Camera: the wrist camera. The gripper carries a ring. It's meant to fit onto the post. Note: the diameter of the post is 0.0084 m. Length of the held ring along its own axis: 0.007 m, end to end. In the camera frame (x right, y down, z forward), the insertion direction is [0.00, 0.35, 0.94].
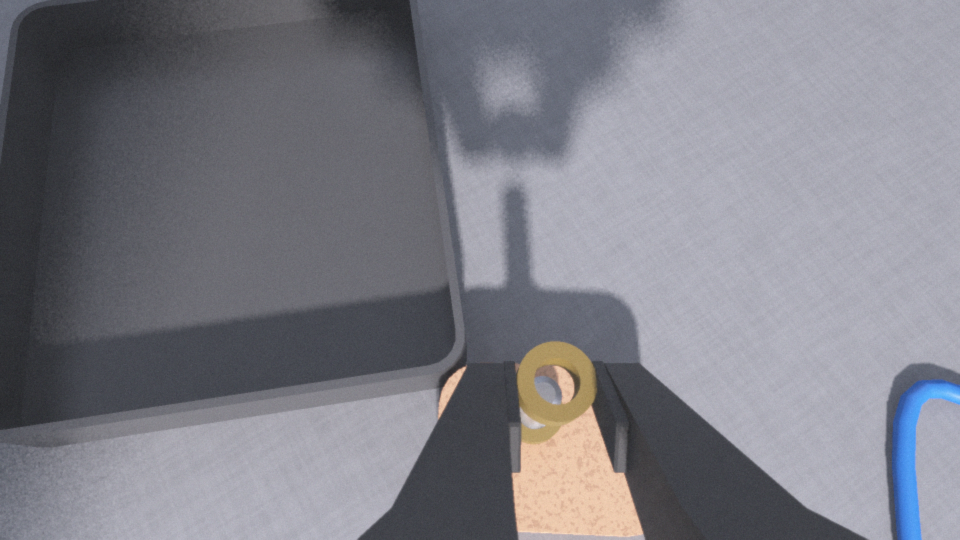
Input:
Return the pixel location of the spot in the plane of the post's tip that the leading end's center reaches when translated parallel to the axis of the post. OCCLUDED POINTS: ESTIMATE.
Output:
[547, 396]
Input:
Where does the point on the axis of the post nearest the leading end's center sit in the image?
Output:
[548, 385]
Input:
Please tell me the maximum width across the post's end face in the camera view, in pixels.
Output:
25
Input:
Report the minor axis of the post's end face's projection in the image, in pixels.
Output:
24
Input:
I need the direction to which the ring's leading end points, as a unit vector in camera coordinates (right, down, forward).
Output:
[-0.06, 0.36, 0.93]
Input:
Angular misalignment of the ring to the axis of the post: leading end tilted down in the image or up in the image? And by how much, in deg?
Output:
0.5 degrees down
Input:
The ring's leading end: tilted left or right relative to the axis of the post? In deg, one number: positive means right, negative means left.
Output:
-3.3
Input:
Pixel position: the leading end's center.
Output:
[552, 387]
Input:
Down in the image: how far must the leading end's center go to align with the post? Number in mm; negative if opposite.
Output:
-0.4
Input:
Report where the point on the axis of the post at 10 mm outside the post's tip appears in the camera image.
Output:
[547, 386]
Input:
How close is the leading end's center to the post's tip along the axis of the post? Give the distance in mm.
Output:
Hard to tell when looking along the axis: about 0 to 15 mm. A side view would help.
